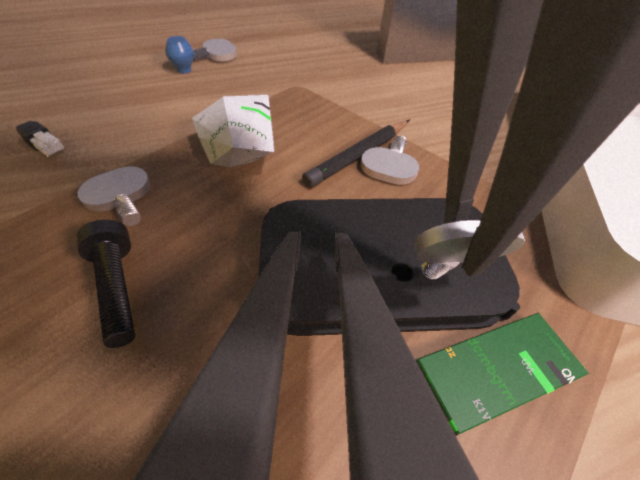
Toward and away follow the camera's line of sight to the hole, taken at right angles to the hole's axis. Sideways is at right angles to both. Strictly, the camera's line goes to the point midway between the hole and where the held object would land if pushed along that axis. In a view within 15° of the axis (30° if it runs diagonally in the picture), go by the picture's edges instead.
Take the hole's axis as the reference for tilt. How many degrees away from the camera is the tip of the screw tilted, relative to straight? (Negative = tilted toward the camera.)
11°
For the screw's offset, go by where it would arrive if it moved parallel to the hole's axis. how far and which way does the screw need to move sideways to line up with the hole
11.0 mm left
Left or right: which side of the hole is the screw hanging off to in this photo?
right
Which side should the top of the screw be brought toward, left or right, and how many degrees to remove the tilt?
Left, 13°
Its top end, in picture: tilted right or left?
right
